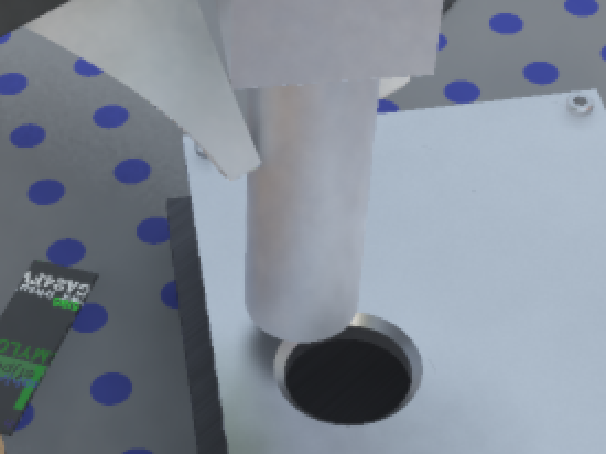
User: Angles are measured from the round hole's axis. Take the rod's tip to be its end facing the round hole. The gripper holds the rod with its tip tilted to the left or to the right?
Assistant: The tip is tilted to the left.
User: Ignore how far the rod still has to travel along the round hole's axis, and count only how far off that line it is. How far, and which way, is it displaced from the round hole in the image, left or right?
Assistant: 9.2 mm left
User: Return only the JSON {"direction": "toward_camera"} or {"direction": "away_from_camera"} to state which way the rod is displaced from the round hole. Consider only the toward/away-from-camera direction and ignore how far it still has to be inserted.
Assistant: {"direction": "away_from_camera"}
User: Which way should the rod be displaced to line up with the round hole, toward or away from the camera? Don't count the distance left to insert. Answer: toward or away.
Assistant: toward
